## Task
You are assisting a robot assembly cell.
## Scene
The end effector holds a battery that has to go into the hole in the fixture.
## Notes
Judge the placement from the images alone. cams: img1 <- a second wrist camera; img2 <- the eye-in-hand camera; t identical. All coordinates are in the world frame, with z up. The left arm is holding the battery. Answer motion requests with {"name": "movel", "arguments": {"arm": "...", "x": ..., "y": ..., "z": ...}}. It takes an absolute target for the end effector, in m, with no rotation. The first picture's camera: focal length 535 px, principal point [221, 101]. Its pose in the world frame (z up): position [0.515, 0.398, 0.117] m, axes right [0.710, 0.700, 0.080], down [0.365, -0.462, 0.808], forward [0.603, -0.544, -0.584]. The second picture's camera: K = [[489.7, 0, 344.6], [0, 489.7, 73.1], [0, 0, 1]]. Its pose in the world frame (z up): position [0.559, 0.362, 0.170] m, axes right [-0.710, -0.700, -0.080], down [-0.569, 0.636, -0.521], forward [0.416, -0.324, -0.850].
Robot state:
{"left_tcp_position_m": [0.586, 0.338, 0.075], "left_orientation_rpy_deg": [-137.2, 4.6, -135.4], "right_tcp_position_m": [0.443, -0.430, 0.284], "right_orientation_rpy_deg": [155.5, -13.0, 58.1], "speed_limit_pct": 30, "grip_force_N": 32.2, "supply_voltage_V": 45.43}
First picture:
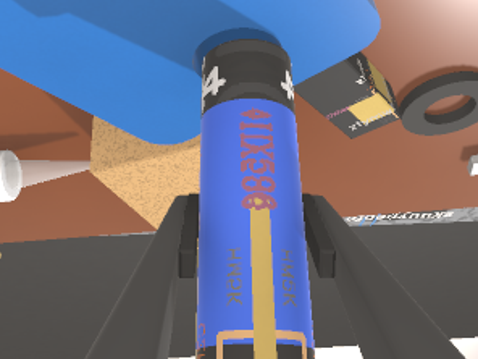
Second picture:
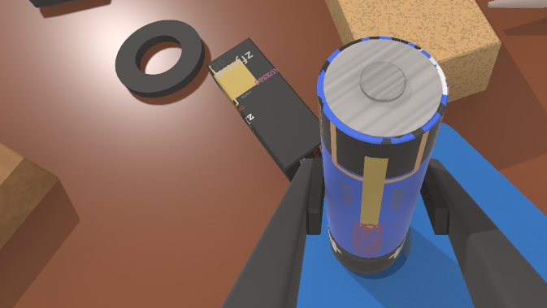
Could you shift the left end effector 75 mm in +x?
{"name": "movel", "arguments": {"arm": "left", "x": 0.661, "y": 0.338, "z": 0.075}}

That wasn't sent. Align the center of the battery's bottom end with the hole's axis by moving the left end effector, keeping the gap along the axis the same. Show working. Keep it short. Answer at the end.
Now at [0.586, 0.338, 0.075]
Move by [-0.001, -0.001, 0.000]
x: 0.586 - 0.001 = 0.585
y: 0.338 - 0.001 = 0.337
z: 0.075 + 0.000 = 0.075
Answer: {"name": "movel", "arguments": {"arm": "left", "x": 0.585, "y": 0.337, "z": 0.075}}

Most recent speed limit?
30%
